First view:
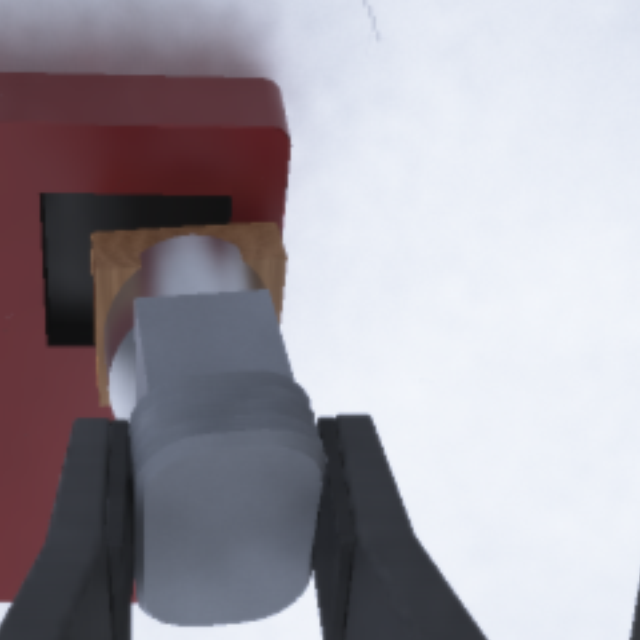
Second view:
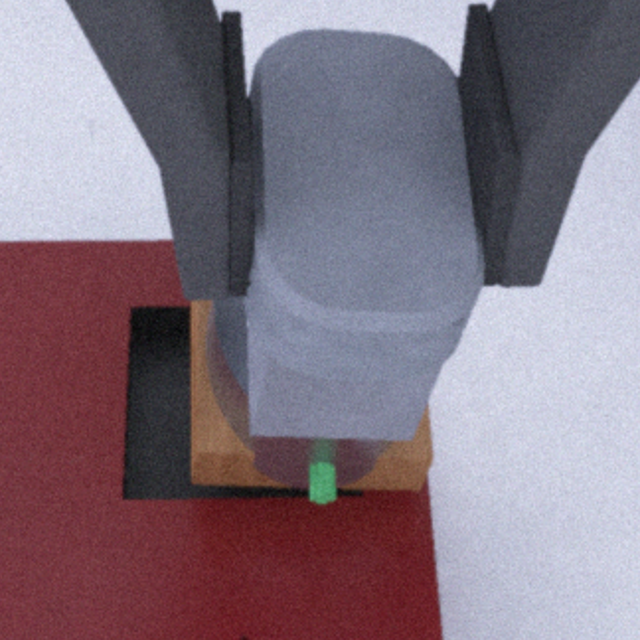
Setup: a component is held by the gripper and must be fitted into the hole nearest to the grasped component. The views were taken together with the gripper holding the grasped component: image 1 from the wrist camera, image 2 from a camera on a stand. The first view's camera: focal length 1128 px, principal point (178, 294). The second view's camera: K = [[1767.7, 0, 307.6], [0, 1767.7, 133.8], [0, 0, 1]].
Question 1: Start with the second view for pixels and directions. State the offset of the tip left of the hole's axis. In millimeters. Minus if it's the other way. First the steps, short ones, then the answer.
Tip at (300, 390), hole at (241, 397)
Gap along the axis ≈ 3.4 mm
Pushed straight in, it lands at (299, 405)
Its miss has a component of 58.2 px right
Scale that way ≈ 7.74 px/mm
Offset = 58.2 / 7.74 = 7.5 mm
So: -7.5

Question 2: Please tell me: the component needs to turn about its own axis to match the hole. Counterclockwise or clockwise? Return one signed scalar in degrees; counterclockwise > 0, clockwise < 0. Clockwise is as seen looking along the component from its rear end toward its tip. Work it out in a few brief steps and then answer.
Across its tip, its midline runs from (195, 386) to (403, 394)
Matched to the hole, that would run from (195, 385) to (404, 395)
So it's rolled about 1° counterclockwise
So: -1

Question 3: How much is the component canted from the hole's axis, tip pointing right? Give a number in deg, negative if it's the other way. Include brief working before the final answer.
Tip at (300, 390)
30 mm back along its center line: (338, 262)
If it were straight, that would be at (307, 241)
The difference has a component of 30.7 px right
At about 8.71 px/mm, that's 30.7 / 8.71 = 3.5 mm
Its rear end leans asin(3.5 / 30) = 7° that way, so its tip points left
So: -7

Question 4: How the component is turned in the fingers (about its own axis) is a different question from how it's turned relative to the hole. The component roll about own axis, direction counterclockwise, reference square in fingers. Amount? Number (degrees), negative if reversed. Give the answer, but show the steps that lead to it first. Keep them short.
Across its tip, its midline runs from (195, 386) to (403, 394)
Square in the fingers, that would run from (195, 389) to (403, 391)
So it's rolled about 2° clockwise
So: -2

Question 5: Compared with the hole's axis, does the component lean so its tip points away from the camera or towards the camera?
Away

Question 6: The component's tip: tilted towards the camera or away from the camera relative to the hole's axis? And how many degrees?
Away, 5°

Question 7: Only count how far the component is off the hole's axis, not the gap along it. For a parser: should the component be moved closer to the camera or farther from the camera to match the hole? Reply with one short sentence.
It should be moved farther from the camera.

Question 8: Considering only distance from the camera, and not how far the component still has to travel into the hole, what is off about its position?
It is too close to the camera

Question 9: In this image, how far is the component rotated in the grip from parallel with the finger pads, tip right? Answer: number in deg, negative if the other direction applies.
-6
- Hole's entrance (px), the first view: (135, 274)
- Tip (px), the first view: (181, 294)
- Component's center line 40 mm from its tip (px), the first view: (219, 489)
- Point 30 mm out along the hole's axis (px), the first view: (131, 395)
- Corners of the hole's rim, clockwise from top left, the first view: (39, 192), (232, 196), (222, 349), (46, 346)
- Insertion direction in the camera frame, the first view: [-0.01, -0.58, 0.82]
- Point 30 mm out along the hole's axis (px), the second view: (242, 251)
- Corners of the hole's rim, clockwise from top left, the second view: (130, 306), (351, 304), (363, 496), (121, 500)
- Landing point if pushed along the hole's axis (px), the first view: (181, 282)

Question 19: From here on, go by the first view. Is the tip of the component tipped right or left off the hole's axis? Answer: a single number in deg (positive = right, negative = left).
-6

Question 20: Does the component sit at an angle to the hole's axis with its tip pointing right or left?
Left

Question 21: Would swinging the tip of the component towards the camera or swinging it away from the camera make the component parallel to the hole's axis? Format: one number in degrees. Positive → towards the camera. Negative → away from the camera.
-6

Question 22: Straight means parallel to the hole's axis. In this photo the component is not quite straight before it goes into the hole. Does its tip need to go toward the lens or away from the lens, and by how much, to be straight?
Away from the lens, 6°
